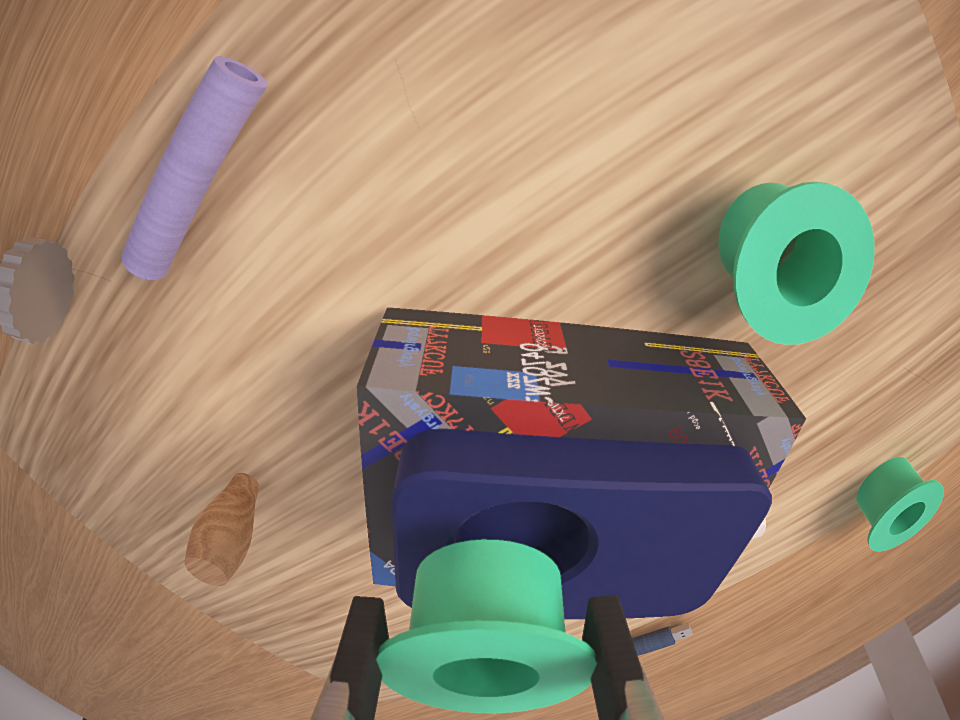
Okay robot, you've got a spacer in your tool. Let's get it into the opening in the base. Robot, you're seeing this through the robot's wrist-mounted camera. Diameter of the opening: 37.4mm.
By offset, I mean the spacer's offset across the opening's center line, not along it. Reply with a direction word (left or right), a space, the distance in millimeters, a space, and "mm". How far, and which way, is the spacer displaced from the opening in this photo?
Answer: left 9.3 mm

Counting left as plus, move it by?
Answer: -9.3 mm
